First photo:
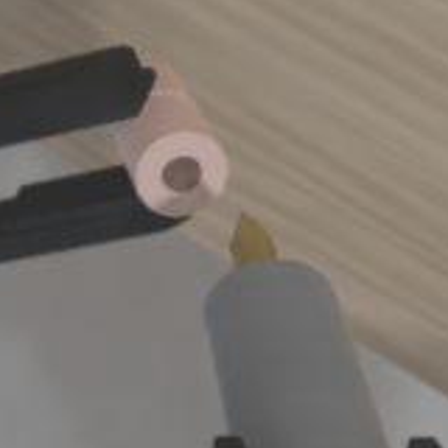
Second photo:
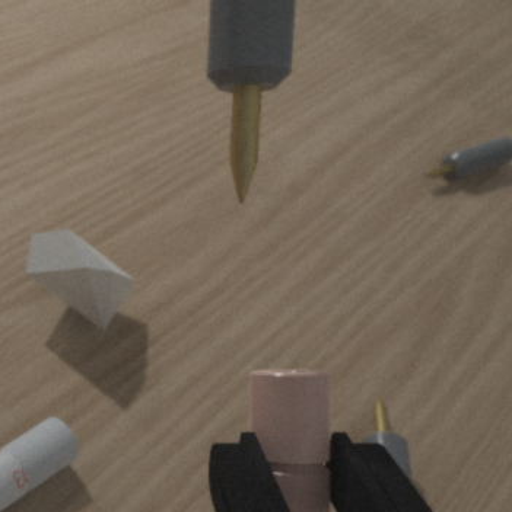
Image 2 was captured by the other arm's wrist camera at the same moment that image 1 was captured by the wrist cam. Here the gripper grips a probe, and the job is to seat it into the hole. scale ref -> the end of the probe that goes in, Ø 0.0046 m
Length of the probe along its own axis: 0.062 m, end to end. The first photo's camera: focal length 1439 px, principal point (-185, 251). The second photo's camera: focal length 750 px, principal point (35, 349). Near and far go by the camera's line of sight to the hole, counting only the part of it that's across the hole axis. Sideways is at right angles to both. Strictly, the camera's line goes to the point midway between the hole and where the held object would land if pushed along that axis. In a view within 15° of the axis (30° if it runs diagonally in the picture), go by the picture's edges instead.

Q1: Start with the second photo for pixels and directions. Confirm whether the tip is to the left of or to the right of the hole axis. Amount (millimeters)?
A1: 7.4 mm left
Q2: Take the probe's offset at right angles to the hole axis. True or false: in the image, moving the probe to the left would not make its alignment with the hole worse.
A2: False
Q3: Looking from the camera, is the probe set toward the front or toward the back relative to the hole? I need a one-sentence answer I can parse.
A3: It is set toward the back.
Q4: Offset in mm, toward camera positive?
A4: -1.4 mm
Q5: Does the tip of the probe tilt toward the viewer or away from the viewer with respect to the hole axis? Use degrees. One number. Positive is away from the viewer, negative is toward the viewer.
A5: 7
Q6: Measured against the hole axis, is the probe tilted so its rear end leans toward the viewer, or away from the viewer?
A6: toward
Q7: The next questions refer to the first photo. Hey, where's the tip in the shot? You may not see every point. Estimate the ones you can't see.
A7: (243, 214)
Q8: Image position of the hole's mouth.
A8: (182, 175)
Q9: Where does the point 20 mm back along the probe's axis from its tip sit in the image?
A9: (269, 311)
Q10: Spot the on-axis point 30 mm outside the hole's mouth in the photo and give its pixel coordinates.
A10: (238, 281)
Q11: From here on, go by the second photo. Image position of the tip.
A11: (241, 203)
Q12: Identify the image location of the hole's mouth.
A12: (289, 371)
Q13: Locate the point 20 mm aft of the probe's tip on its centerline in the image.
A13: (247, 78)
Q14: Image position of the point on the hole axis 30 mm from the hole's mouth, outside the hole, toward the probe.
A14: (288, 186)
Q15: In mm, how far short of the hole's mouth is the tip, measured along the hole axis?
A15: 28.0 mm
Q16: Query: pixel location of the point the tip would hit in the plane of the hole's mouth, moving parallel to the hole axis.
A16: (241, 370)
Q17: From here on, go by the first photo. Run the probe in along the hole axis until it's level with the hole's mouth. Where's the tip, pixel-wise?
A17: (189, 122)
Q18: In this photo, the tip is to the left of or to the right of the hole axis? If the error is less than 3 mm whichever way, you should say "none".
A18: right
